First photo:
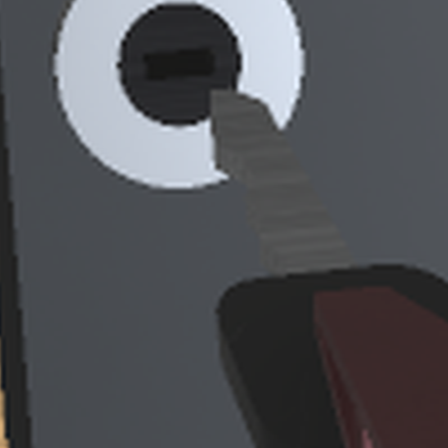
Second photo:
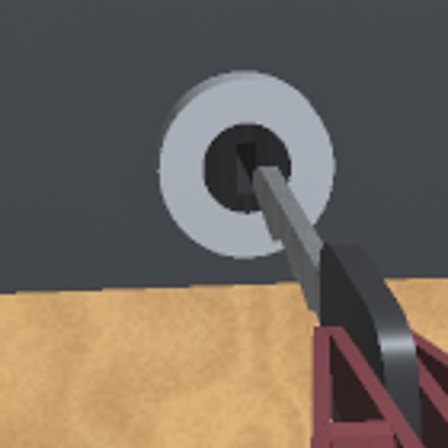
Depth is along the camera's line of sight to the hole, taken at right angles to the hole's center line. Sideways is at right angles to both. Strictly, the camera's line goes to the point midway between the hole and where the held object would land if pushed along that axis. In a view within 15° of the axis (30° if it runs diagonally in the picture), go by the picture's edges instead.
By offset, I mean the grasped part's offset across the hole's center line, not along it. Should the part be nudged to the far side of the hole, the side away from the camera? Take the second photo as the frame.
Yes
